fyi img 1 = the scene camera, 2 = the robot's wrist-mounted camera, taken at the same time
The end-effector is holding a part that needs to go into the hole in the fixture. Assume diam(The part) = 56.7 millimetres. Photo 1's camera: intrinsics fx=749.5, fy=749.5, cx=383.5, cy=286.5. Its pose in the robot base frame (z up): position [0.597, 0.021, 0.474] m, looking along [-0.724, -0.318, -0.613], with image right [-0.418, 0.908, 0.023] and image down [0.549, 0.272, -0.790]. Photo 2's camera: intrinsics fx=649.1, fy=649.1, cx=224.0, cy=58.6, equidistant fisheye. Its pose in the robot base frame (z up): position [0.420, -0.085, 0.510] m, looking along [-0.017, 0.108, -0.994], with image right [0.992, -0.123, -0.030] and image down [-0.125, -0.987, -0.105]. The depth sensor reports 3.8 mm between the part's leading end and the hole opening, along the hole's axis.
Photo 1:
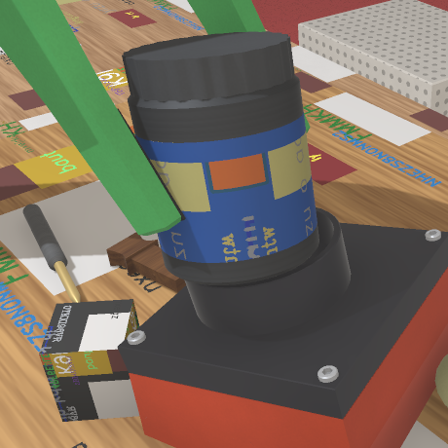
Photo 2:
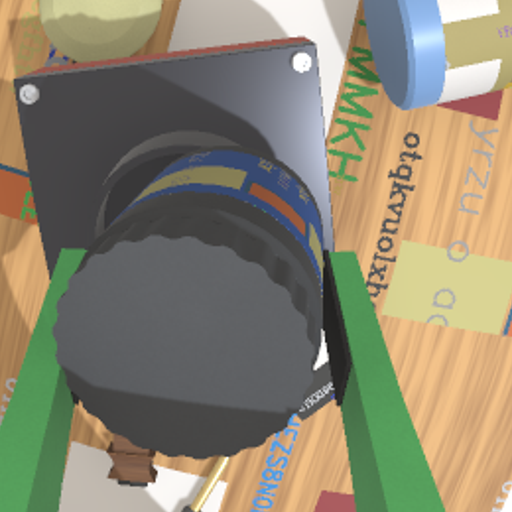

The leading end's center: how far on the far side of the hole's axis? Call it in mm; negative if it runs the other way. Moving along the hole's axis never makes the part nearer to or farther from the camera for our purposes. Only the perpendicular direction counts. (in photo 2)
-5.7
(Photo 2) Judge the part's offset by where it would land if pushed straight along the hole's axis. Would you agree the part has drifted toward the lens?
Yes
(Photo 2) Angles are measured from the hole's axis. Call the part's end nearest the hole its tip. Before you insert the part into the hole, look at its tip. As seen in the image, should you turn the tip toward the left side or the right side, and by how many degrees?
The left side, 8 degrees
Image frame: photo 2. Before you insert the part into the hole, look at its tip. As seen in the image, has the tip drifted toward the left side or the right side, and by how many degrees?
The right side, 8 degrees
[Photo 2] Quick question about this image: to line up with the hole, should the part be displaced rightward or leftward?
It should be displaced leftward.
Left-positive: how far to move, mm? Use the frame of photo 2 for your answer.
13.2 mm
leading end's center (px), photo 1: (243,253)
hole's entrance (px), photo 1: (260,242)
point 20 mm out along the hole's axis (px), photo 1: (247,196)
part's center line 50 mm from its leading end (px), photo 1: (220,119)
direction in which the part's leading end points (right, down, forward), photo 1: [0.08, 0.89, 0.44]
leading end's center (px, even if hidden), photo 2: (230,233)
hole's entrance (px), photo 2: (186,242)
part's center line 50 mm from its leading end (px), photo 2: (200,306)
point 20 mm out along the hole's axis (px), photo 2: (182,268)
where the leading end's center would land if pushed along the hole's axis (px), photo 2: (230,229)
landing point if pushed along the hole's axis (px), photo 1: (246,262)
